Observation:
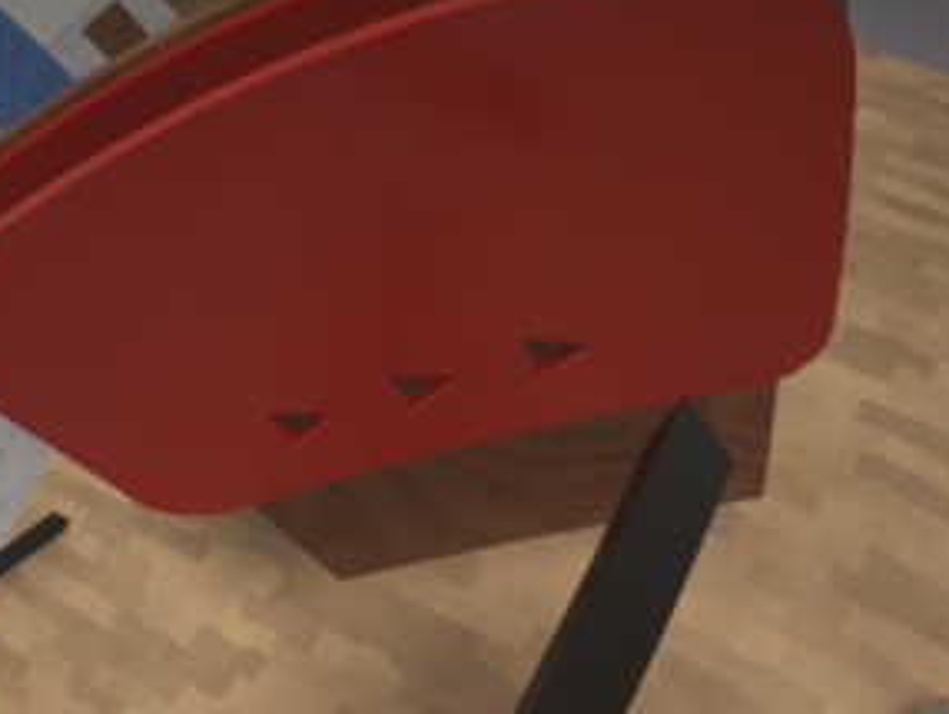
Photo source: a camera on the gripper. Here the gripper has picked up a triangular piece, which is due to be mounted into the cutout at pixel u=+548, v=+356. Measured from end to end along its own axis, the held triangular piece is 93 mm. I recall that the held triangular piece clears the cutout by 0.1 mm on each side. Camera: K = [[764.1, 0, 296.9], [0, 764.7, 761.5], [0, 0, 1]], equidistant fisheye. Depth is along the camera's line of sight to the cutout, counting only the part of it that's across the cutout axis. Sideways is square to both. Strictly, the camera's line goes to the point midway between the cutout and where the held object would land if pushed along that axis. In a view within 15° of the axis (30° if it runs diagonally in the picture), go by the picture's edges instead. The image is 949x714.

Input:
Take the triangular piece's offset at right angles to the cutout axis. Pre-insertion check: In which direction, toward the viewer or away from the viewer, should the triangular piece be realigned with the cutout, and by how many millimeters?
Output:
Away from the viewer, 26 mm
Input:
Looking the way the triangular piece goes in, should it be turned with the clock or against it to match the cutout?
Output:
Against it
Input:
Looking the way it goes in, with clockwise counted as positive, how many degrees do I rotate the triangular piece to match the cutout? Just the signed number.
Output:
-26
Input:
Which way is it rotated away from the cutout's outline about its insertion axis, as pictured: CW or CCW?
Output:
CW
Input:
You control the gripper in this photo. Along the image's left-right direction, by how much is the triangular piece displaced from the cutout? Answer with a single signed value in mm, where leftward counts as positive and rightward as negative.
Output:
-19 mm
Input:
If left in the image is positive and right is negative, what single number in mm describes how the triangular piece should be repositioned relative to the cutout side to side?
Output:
+19 mm
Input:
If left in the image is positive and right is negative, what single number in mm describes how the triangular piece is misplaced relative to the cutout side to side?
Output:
-19 mm
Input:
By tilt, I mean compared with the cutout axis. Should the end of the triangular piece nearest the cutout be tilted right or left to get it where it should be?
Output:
left
